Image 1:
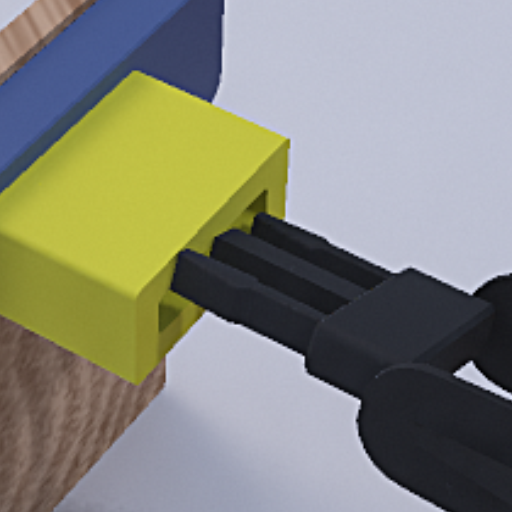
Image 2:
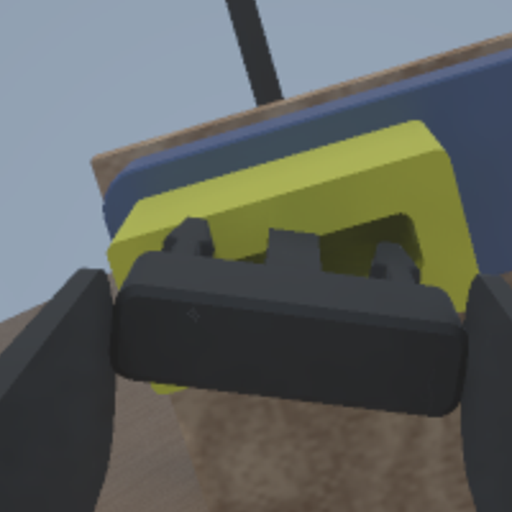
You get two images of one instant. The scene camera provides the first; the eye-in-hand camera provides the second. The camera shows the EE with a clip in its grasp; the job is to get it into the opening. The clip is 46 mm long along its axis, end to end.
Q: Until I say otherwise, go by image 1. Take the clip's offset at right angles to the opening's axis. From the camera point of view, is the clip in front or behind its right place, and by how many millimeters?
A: In front, 2.3 mm
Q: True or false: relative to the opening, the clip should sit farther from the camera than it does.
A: True
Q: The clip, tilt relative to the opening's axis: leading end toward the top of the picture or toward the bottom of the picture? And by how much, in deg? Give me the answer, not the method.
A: 0 degrees
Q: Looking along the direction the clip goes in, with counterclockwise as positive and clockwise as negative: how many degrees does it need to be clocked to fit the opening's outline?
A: 24°
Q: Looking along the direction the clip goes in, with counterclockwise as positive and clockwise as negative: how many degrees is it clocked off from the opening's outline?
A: -24°
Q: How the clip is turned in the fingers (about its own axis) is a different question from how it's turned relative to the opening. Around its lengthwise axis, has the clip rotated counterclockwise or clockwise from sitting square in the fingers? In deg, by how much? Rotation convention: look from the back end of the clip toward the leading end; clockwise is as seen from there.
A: 7 degrees clockwise
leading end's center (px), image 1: (217,249)
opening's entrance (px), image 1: (214,259)
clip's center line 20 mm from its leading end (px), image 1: (315,296)
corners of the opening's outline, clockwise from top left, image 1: (268,185), (265,221), (157,337), (158,301)
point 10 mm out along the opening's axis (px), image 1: (261,282)
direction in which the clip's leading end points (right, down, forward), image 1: [-0.83, -0.41, 0.38]
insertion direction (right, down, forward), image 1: [-0.83, -0.41, 0.38]
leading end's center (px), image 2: (290,256)
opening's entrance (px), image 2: (296,275)
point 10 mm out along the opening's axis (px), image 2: (297,293)
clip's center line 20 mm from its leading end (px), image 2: (290,292)
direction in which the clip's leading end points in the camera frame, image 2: [-0.01, -0.30, 0.96]
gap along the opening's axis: 0.7 mm
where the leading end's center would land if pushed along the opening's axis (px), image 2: (290,255)
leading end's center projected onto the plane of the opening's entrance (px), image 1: (214,248)
